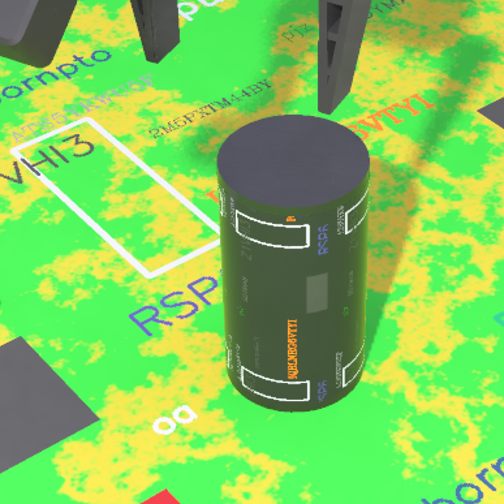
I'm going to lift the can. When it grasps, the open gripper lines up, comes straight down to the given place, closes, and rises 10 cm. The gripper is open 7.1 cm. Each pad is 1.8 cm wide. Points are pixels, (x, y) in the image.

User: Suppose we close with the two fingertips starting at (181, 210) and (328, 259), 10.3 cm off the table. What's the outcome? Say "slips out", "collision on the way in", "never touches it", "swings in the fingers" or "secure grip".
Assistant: slips out
